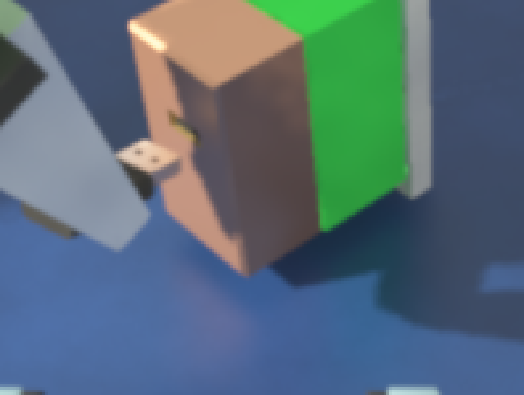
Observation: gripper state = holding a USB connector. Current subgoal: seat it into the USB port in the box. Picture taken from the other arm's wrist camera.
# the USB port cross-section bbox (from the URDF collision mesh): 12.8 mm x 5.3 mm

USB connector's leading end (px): [163, 155]
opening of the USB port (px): [184, 128]
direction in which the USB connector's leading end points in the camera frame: [0.60, -0.38, 0.70]
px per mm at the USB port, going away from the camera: 1.6
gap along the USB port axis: 7.7 mm
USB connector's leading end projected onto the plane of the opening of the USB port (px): [189, 141]
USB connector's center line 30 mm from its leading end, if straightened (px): [56, 216]
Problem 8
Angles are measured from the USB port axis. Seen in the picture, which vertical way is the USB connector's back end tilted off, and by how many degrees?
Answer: Up, 2°
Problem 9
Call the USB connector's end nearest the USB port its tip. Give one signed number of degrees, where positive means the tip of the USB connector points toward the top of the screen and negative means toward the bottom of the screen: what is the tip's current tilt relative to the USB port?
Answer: -2
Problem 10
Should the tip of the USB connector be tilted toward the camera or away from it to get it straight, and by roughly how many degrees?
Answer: Toward the camera, 18°
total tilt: 18°
